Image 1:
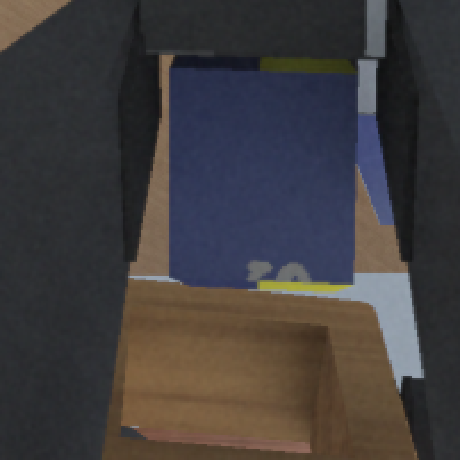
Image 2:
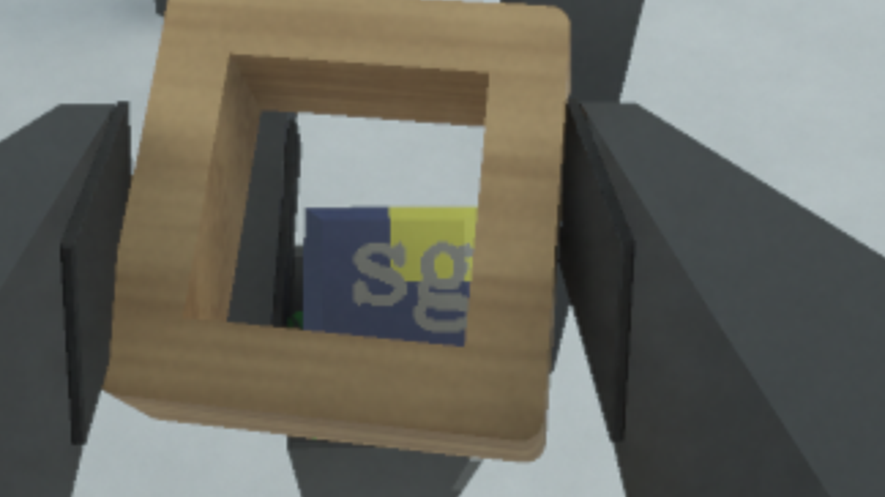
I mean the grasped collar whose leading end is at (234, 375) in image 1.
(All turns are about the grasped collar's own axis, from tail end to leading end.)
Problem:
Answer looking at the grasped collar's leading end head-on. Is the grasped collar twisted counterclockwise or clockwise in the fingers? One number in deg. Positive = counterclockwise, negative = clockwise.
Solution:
8
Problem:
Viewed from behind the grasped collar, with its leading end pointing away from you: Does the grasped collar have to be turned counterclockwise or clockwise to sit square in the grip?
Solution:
counterclockwise
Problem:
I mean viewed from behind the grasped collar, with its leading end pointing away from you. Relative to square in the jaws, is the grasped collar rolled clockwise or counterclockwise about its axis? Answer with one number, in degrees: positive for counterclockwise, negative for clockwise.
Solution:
-8
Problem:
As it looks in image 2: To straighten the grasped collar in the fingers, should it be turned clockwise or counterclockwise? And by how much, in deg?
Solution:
counterclockwise, 8°
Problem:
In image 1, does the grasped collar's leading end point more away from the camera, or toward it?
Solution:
toward
